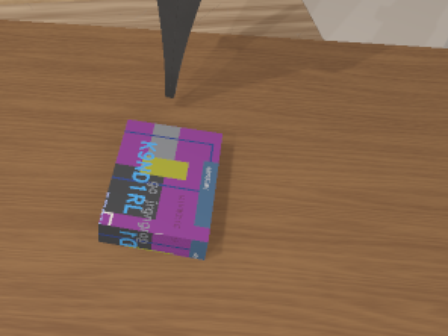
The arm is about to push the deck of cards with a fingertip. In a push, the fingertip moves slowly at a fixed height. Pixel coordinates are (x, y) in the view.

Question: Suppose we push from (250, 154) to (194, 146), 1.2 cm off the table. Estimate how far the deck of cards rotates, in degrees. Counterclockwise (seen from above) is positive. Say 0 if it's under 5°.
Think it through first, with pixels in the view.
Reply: In the view, it goes mostly left.
The center of mass is at (163, 185). Projected to the push's height, it's at (164, 181).
The push's line passes above the center of mass.
Pushing left, above the center of mass, turns it counterclockwise.
Answer: 16
